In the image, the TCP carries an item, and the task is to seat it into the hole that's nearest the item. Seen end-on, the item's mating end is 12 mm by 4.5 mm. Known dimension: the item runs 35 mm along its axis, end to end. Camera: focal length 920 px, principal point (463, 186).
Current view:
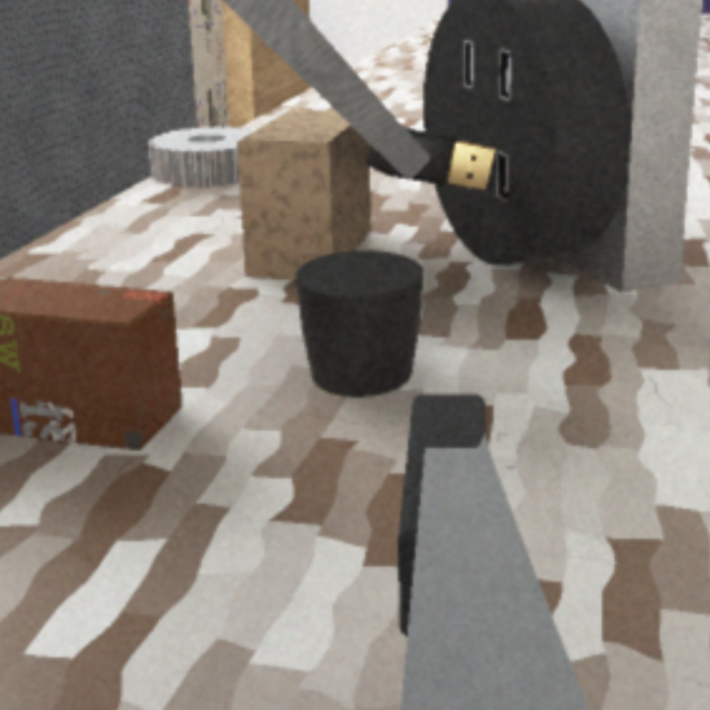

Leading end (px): (488, 168)
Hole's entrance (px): (502, 176)
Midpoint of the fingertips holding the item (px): (414, 163)
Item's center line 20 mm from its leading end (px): (422, 156)
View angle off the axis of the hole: 61°
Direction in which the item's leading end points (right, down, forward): [0.95, 0.16, 0.28]
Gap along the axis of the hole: 2 mm
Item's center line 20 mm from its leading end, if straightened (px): (426, 176)
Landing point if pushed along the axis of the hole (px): (494, 167)
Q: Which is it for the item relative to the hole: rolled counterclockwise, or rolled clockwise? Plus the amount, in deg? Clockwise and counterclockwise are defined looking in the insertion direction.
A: Can't tell exactly from this view: somewhere between 18° clockwise and 11° counterclockwise. I'd look again from closer, or from another side.
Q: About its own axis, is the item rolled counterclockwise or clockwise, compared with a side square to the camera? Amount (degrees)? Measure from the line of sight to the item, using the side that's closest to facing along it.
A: Can't tell exactly from this view: somewhere between 30° clockwise and 1° clockwise. I'd look again from closer, or from another side.
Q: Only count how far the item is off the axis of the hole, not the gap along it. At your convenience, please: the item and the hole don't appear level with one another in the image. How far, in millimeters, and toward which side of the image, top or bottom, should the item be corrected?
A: Toward the bottom, 3 mm
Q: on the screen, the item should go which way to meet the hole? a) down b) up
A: a
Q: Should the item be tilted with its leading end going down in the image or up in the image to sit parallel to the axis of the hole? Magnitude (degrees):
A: 17° up
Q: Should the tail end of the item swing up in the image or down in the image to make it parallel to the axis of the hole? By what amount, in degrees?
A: 17° down
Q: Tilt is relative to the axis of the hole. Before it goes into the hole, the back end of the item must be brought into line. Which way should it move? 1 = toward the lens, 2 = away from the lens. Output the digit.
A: 1
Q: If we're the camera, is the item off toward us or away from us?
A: away from us
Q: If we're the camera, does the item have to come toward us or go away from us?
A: toward us
